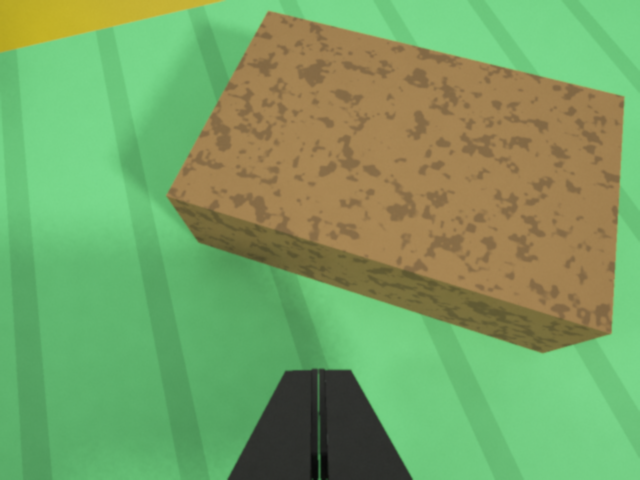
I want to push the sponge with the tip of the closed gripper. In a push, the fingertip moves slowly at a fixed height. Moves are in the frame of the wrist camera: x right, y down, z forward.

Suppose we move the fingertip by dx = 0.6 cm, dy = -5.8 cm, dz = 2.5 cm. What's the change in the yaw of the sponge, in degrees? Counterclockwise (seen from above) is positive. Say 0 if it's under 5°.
-21

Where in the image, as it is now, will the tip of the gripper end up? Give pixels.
[339, 141]

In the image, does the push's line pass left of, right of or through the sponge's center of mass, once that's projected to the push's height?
Left of it
